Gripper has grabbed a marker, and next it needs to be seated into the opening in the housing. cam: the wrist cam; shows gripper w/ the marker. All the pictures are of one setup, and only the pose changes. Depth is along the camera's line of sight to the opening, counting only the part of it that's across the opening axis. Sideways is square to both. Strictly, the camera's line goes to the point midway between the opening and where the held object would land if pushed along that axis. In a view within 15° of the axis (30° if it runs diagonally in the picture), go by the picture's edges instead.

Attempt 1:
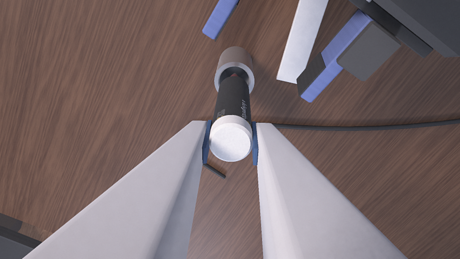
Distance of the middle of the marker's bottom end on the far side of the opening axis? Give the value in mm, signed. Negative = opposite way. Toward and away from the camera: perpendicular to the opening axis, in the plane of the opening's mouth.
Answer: -5.1
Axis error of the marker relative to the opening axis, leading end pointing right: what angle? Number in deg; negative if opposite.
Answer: 0
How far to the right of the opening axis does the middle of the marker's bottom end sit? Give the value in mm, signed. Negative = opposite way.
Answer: 0.1
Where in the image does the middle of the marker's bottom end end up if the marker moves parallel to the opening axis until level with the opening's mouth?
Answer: [234, 74]

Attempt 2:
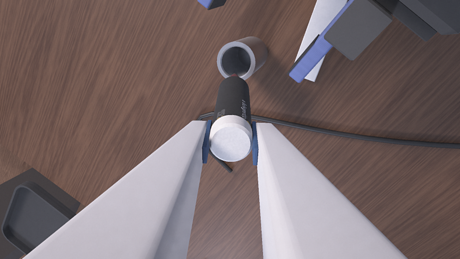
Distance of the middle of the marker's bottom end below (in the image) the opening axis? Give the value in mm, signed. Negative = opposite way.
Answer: 6.3
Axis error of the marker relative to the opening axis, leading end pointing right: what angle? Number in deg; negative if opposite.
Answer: -14
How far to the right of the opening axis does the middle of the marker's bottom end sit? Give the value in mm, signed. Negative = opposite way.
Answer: 1.4
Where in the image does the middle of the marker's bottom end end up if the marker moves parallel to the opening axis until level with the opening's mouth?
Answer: [237, 72]

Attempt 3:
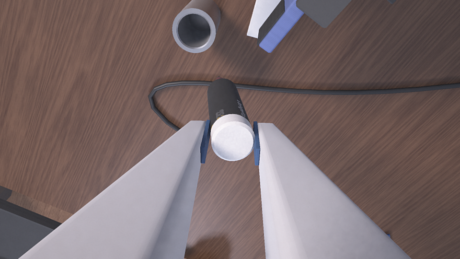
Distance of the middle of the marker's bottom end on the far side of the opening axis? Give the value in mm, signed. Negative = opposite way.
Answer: 21.4
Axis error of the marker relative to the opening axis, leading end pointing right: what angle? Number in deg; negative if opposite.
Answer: -5
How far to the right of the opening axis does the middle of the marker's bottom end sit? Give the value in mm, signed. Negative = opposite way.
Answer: 22.9
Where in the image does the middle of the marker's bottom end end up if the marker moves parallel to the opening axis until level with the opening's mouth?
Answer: [218, 76]

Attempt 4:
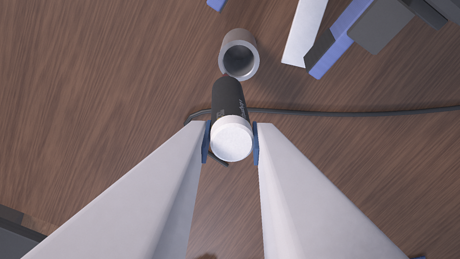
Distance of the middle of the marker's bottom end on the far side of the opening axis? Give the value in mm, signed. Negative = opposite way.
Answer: 8.7
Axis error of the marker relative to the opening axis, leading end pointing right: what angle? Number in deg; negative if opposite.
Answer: -4
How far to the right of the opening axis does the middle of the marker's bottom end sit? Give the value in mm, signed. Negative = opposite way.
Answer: -7.5
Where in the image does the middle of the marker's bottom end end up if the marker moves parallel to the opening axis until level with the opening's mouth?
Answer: [225, 73]

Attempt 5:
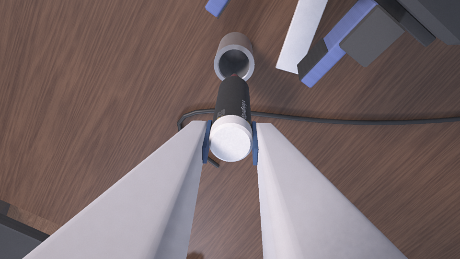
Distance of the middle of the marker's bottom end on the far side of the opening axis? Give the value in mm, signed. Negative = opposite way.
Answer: 5.0
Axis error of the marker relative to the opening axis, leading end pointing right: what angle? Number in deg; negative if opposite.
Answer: 0
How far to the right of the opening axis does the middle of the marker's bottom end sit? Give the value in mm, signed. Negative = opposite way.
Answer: 0.8
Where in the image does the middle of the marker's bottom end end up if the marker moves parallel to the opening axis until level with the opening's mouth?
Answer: [234, 73]

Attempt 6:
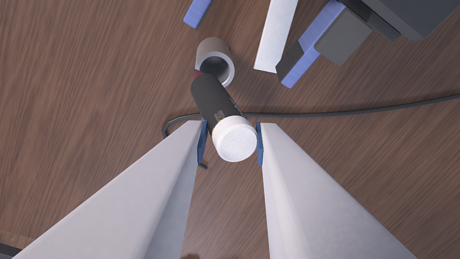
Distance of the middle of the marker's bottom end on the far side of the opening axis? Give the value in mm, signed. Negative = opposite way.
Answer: -2.8
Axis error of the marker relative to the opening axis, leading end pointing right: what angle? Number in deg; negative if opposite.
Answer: -12
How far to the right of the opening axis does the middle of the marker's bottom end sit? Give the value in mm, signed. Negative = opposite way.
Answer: -12.3
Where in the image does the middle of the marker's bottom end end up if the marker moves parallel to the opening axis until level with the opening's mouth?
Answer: [195, 66]

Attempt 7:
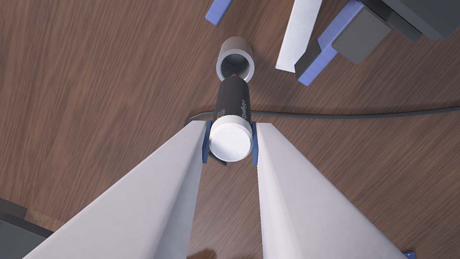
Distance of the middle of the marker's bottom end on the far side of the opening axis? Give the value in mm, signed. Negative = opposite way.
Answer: 0.0
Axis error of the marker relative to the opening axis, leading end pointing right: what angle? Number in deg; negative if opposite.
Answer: 0
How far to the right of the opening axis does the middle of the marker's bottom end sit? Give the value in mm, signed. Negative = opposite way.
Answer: 0.0
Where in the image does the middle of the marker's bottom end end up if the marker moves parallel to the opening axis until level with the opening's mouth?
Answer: [235, 68]

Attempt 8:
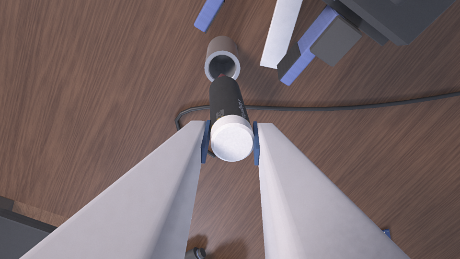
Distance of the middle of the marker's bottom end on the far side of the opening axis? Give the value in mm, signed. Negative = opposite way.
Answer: -5.3
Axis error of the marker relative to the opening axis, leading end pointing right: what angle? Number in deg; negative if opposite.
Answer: -3
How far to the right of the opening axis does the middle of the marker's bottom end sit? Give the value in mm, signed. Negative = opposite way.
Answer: -0.4
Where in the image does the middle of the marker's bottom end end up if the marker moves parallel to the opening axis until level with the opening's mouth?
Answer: [221, 61]
